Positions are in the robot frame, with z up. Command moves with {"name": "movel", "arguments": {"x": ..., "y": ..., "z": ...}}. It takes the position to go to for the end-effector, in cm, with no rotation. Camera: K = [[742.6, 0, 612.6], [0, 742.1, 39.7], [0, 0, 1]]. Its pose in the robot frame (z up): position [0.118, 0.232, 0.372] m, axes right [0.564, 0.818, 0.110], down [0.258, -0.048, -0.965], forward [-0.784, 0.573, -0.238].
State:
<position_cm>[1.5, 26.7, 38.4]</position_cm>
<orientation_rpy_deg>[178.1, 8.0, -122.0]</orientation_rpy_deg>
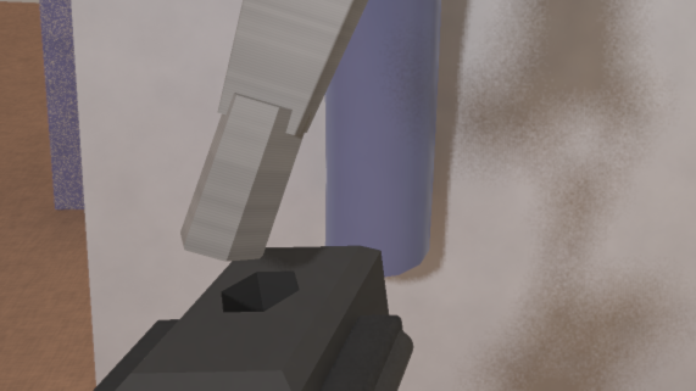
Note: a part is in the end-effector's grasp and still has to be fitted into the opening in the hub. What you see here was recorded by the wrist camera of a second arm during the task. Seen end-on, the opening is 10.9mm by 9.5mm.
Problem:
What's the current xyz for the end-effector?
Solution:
[1.5, 26.7, 38.4]
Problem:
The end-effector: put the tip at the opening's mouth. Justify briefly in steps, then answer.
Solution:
Now at [1.5, 26.7, 38.4]
Move by [-0.4, 0.5, -1.0]
x: 1.5 - 0.4 = 1.1
y: 26.7 + 0.5 = 27.2
z: 38.4 - 1.0 = 37.4
So: {"name": "movel", "arguments": {"x": 1.1, "y": 27.2, "z": 37.4}}
